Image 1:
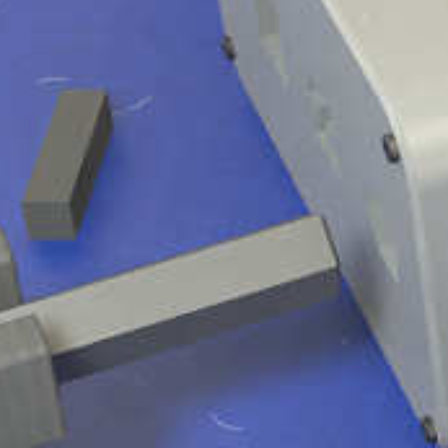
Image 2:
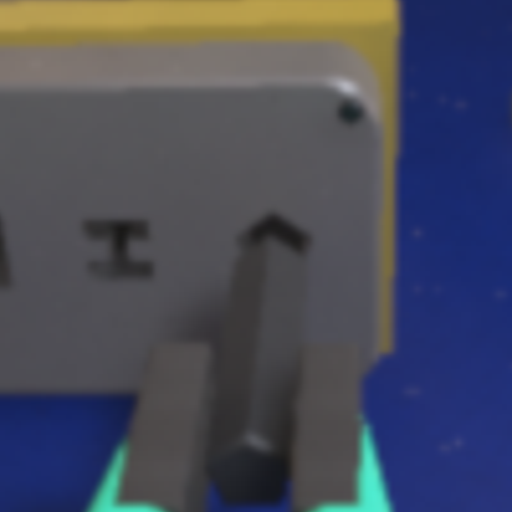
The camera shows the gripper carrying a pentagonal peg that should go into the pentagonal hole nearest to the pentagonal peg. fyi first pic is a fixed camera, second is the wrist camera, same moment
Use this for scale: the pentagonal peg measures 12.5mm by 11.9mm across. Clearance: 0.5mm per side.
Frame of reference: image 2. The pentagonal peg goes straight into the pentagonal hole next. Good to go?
Yes. It's lined up and straight, so slide it straight in.
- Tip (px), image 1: (329, 249)
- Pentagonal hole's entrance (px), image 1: (382, 233)
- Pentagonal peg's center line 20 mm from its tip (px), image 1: (191, 292)
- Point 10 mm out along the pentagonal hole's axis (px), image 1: (314, 254)
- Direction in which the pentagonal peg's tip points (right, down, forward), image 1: [0.93, -0.25, 0.28]
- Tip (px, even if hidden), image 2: (271, 268)
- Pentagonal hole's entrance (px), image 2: (274, 249)
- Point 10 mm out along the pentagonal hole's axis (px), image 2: (271, 275)
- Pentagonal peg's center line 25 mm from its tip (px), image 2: (264, 343)
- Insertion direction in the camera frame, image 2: [0.04, -0.56, 0.83]
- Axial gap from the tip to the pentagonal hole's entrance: 8 mm
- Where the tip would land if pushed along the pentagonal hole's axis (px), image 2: (273, 248)
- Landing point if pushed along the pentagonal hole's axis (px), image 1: (382, 233)
